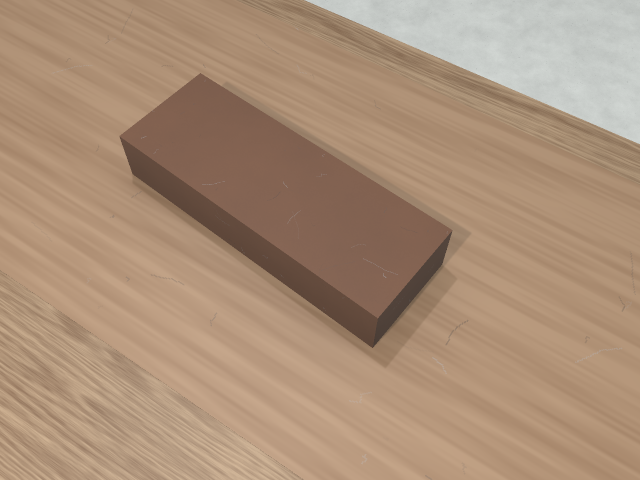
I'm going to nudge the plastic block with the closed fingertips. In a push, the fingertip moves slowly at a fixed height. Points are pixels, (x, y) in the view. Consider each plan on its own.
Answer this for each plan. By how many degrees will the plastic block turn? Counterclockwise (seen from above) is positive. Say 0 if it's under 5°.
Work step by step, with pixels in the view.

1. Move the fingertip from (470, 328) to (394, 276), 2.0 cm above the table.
Center of mass: (279, 199)
Looking along the push, its line passes 0.1 cm left of the center of mass.
That leaves almost no lever to turn it.
Answer: 0

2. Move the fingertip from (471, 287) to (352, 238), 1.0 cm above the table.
Center of mass: (279, 199)
Looking along the push, its line passes 0.1 cm left of the center of mass.
That leaves almost no lever to turn it.
Answer: 0

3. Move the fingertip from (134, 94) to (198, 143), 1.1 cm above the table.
Center of mass: (279, 199)
The line of the push goes through the center of mass.
That leaves almost no lever to turn it.
Answer: 0
